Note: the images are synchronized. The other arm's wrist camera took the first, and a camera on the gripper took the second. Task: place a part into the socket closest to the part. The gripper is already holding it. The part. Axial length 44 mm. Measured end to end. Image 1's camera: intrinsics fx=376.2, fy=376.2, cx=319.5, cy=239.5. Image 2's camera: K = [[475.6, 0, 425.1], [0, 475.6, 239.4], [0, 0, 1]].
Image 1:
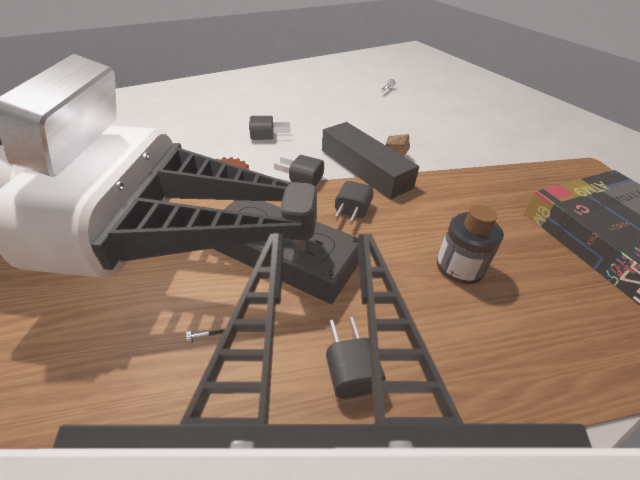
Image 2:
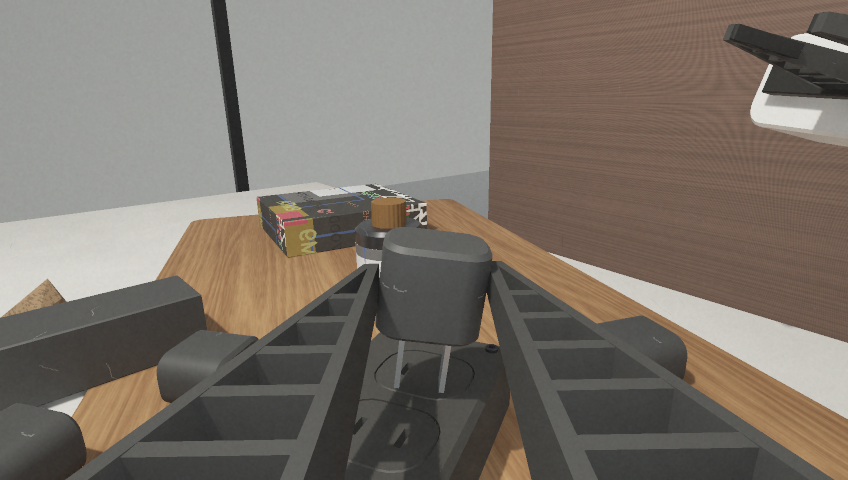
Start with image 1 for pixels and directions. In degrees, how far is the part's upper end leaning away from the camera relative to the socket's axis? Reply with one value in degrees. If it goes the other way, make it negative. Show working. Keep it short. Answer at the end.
If it were straight, the part would be seen about 46° from end-on
It's seen about 39° from end-on
Its upper end leans 46 - 39 = 7° toward the camera, so its lower end points away from the camera
So: -7
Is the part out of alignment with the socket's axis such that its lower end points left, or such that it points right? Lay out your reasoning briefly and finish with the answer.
Lower end at (301, 242)
30 mm back along its center line: (299, 213)
If it were straight, that would be at (302, 208)
The difference has a component of 1.9 px left
At about 1.57 px/mm, that's 1.9 / 1.57 = 1.2 mm
Its upper end leans asin(1.2 / 30) = 2° that way, so its lower end points right
So: right
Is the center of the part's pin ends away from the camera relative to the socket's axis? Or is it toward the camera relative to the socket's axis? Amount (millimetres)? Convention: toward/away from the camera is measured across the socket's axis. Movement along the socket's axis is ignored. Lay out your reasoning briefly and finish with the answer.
Image 1: lower end at (301, 242), socket at (314, 247)
Image 2: lower end at (418, 384), socket at (424, 372)
Let g be the gap along the axis, d the offset away from image 1's camera, and s the offset to the right in image 1
s ≈ -9.1 mm
In image 1 it looks 3.1 mm out along the axis: 0.71 g + 0.7 d + 0.02 s = 3.1
In image 2 it looks -1.7 mm across the axis (right is positive): -1.0 d - 0.1 s = -1.7
Solving: g = 2.0 mm, d = 2.6 mm
So: 2.6 mm away
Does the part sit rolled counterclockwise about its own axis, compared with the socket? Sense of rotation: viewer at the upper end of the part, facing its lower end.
yes
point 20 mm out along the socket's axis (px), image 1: (315, 226)
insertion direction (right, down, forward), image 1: [-0.04, 0.73, 0.68]
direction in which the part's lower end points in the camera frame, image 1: [0.00, 0.63, 0.78]
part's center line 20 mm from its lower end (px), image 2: (427, 323)
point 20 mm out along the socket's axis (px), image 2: (423, 313)
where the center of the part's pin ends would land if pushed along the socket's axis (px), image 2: (419, 390)
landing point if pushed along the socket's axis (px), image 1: (301, 244)
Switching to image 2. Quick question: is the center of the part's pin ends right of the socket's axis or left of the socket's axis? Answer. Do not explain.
left
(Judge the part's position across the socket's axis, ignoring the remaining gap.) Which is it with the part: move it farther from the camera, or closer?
Move it farther from the camera, 9.3 mm.
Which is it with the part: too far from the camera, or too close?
Too close to the camera, 9.3 mm.
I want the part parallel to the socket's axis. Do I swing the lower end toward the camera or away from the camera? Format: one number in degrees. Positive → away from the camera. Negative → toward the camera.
-2
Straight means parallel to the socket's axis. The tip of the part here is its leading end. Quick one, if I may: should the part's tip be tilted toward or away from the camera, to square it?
Toward
